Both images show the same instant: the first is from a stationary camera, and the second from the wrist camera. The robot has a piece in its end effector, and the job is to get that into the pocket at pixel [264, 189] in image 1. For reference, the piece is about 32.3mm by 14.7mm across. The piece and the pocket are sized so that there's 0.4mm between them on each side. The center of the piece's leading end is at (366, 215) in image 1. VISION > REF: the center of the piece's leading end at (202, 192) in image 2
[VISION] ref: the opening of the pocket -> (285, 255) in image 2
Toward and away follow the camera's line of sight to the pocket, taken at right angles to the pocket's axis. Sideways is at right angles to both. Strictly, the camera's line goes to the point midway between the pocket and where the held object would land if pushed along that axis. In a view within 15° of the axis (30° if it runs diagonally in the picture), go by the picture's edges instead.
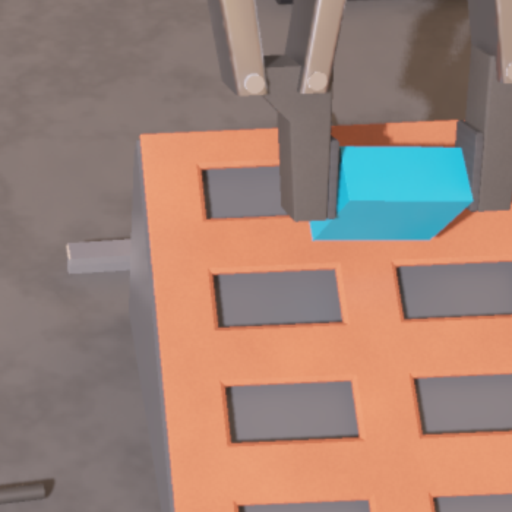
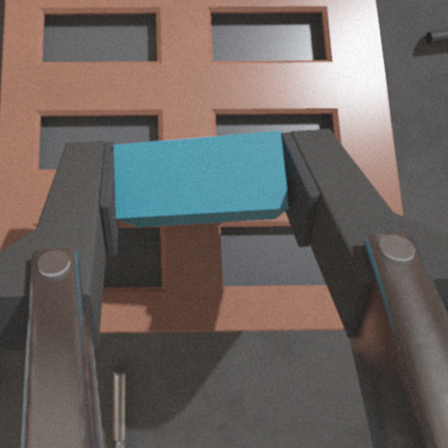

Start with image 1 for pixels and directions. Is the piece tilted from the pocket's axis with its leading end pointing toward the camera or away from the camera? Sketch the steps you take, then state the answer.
Leading end at (366, 215)
20 mm back along its center line: (398, 182)
If it were straight, that would be at (384, 182)
The difference has a component of 6.7 px away from the camera
At about 3.56 px/mm, that's 6.7 / 3.56 = 1.9 mm
Its rear end leans asin(1.9 / 20) = 5° that way, so its leading end points toward the camera
Answer: Toward
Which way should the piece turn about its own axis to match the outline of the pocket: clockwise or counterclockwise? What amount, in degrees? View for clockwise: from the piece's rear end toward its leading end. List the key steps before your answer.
Across its leading end, its midline runs from (361, 189) to (371, 240)
Matched to the pocket, that would run from (362, 189) to (370, 240)
So it's rolled about 2° counterclockwise
Answer: Clockwise, 2°
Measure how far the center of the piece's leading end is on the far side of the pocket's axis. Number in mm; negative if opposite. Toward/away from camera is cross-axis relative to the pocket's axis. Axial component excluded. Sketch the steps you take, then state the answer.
Image 1: leading end at (366, 215), pocket at (264, 189)
Image 2: leading end at (202, 192), pocket at (285, 255)
Let g be the gap along the axis, d the offset away from image 1's camera, and s the offset to the right in image 1
s ≈ 27.2 mm
In image 1 it looks 2.6 mm out along the axis: 0.45 g + 0.89 d - 0.07 s = 2.6
In image 2 it looks -17.2 mm out along the axis: 0.29 g - 0.5 d - 0.81 s = -17.2
Solving: g = 13.6 mm, d = -1.8 mm
Answer: -1.8
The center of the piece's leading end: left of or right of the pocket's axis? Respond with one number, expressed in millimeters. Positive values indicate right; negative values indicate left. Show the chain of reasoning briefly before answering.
Leading end at (366, 215), pocket at (264, 189)
Gap along the axis ≈ 13.4 mm
Pushed straight in, it lands at (355, 235)
Its miss has a component of 102.0 px right
Scale that way ≈ 3.76 px/mm
Offset = 102.0 / 3.76 = 27.1 mm
Answer: 27.1
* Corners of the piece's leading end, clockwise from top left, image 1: (303, 189), (418, 189), (429, 240), (312, 241)
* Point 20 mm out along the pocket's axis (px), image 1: (276, 157)
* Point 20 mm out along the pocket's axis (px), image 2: (313, 253)
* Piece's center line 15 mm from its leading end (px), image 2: (199, 183)
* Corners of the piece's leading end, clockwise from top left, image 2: (135, 167), (269, 157), (275, 219), (138, 227)
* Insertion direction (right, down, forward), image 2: [-0.01, 0.22, 0.98]
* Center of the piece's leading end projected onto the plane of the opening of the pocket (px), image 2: (196, 199)
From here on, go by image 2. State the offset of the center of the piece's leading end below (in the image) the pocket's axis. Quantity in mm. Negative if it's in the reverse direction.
-14.5
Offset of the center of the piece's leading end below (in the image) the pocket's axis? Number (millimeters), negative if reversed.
-14.5
